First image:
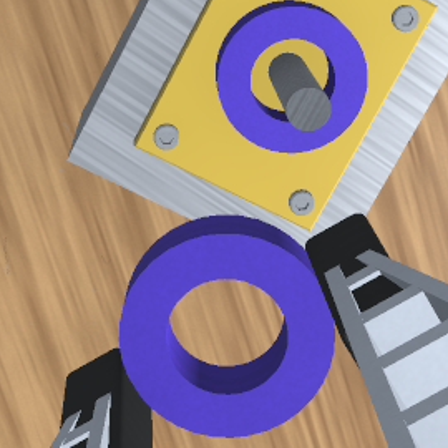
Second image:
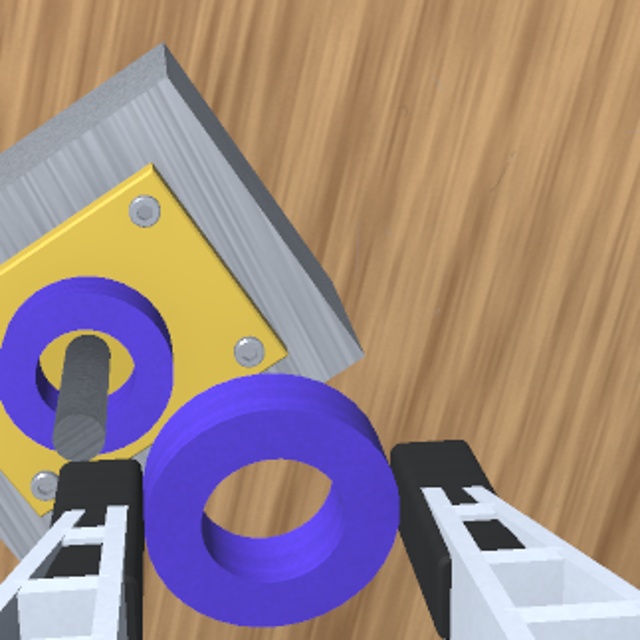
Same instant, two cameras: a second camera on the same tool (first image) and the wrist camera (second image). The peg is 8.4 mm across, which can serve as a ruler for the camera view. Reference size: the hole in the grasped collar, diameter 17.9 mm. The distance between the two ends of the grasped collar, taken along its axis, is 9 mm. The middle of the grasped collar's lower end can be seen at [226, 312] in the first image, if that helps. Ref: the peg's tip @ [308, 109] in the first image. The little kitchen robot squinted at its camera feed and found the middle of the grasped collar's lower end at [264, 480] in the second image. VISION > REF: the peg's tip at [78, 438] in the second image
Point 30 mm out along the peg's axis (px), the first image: [336, 159]
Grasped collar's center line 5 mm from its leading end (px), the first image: [226, 325]
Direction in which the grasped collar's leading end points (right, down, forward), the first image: [0.02, -0.15, 0.99]
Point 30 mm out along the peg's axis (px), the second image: [67, 545]
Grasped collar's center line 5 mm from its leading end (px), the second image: [269, 502]
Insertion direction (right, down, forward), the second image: [-0.08, -0.26, 0.96]
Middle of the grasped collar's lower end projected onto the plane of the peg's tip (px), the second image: [242, 365]
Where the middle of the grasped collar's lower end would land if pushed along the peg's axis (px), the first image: [214, 226]
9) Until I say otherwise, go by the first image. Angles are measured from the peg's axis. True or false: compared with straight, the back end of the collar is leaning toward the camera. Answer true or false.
true
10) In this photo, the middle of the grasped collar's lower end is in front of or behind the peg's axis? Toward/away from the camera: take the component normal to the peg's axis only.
Behind
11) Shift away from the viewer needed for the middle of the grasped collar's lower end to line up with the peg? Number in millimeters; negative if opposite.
-17
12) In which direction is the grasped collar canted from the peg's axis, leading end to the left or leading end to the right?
Right
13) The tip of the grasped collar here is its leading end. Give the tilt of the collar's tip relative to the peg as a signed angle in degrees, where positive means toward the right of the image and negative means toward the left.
+2°
